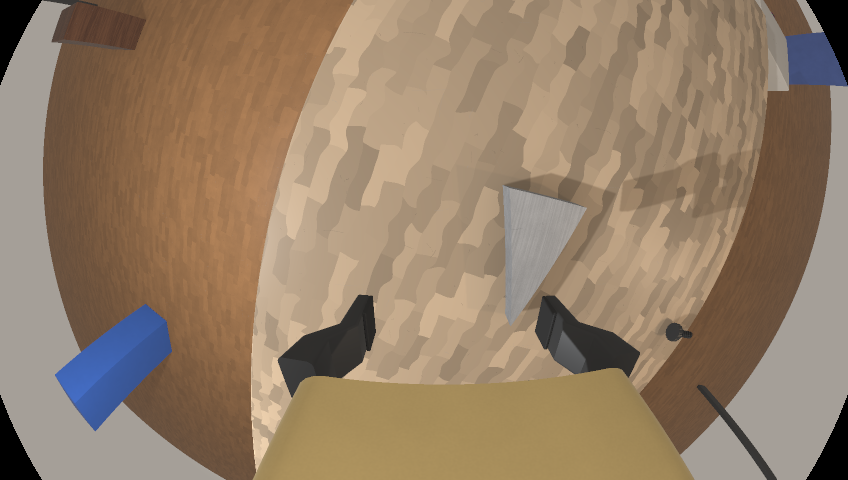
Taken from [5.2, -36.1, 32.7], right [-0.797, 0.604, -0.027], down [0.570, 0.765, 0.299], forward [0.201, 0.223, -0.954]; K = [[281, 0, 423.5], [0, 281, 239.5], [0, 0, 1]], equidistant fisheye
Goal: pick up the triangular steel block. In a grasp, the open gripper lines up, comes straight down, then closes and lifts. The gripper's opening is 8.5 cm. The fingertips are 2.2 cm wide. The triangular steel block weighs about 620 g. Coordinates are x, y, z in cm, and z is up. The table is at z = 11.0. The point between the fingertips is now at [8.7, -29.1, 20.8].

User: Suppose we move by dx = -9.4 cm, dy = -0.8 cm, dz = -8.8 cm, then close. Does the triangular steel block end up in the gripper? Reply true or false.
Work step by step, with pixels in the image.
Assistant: Open fingertips: [488, 174] and [587, 182]
Their height above the table: 1.0 cm
Way in: clear.
The fingers overlap it by 1.1 cm from their tips.
They meet a corner or a slope.
That's too steep for friction to hold.
Answer: false

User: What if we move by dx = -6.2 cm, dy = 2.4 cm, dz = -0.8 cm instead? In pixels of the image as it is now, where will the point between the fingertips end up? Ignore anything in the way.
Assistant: [573, 275]

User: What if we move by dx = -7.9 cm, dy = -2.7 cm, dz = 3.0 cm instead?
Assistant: [601, 188]

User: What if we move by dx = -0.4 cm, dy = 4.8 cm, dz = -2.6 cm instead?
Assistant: [501, 338]

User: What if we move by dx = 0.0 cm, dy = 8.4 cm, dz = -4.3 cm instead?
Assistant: [514, 356]

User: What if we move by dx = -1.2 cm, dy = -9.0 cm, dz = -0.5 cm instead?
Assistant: [363, 152]

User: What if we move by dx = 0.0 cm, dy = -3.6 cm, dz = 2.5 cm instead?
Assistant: [410, 287]

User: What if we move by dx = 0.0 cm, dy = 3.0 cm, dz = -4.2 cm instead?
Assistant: [477, 311]

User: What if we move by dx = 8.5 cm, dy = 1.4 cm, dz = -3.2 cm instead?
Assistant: [367, 361]
